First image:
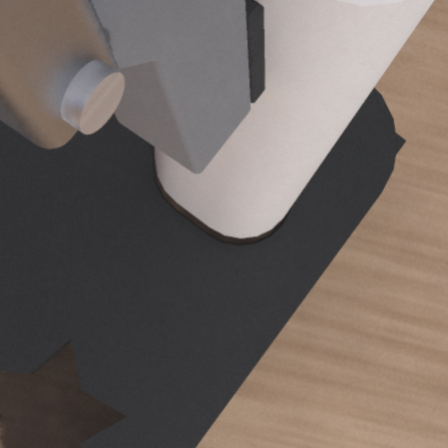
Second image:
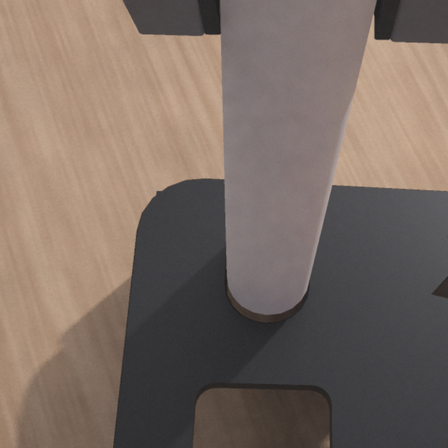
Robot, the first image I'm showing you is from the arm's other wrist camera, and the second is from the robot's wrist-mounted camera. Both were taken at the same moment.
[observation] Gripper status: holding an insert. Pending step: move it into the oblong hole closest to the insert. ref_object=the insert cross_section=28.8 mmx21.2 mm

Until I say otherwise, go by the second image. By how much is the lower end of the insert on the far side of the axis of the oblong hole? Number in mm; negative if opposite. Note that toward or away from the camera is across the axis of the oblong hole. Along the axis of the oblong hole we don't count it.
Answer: 0
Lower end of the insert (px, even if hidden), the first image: (224, 174)
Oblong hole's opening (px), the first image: (223, 178)
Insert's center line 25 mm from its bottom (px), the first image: (235, 141)
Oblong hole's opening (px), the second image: (267, 270)
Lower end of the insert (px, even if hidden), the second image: (268, 264)
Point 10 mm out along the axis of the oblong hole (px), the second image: (269, 254)
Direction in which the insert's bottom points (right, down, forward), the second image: [-0.10, 0.39, 0.92]
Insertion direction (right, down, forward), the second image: [-0.10, 0.38, 0.92]
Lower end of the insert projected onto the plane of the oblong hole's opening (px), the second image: (267, 270)
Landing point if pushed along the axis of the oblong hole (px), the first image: (223, 178)
